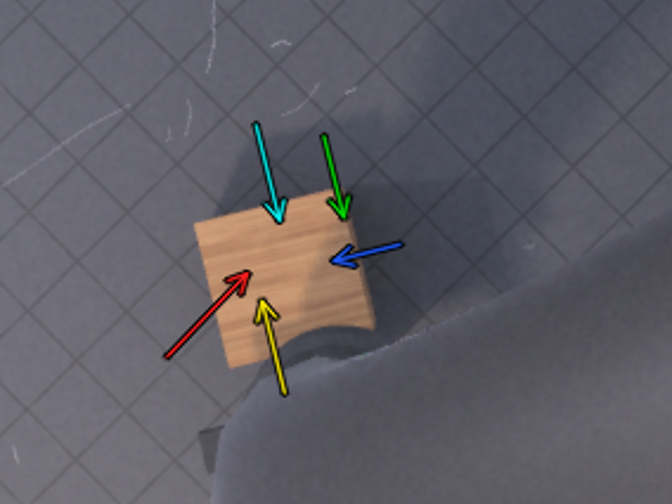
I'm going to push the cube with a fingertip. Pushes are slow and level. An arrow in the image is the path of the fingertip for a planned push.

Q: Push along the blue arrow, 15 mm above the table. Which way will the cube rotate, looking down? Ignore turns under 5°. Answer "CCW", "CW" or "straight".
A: straight
